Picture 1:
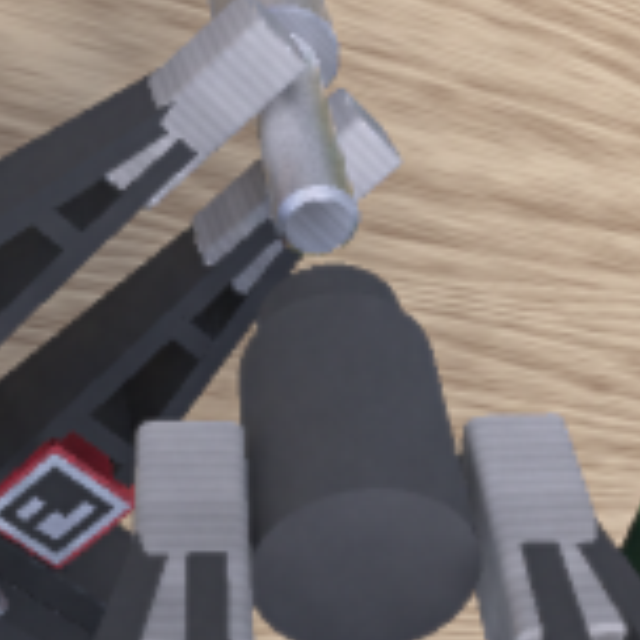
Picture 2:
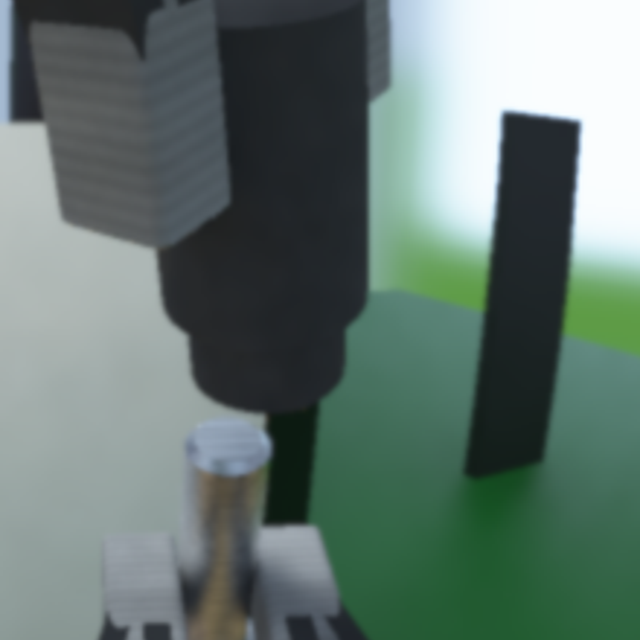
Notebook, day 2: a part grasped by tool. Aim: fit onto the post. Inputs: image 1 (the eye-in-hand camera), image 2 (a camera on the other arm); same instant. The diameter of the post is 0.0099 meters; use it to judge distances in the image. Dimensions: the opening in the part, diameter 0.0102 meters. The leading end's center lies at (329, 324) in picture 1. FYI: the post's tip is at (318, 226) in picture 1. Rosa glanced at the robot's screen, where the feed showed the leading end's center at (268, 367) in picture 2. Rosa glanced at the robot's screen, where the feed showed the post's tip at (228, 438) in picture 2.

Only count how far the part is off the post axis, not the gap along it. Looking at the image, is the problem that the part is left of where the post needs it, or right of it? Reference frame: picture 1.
It's left of it.

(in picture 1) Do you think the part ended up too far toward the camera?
No

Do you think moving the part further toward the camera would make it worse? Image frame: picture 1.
No

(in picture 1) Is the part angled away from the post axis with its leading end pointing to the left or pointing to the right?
Right

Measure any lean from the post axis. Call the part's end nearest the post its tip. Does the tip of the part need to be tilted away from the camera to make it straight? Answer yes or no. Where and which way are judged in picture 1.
no

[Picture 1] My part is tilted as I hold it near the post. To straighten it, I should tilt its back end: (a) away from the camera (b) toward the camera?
a
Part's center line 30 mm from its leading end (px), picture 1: (356, 508)
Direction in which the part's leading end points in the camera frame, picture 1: [0.00, -0.47, 0.88]
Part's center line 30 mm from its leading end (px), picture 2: (252, 91)
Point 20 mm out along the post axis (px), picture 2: (238, 288)
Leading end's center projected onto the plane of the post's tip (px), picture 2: (259, 455)
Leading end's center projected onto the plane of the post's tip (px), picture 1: (315, 257)

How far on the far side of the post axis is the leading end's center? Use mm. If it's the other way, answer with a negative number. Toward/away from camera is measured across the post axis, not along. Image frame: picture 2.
-2.4

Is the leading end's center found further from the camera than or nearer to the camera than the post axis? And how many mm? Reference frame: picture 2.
Nearer, 2.4 mm

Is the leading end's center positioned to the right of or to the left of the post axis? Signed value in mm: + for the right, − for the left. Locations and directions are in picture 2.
3.6

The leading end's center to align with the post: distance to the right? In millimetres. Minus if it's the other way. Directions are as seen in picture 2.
-3.6
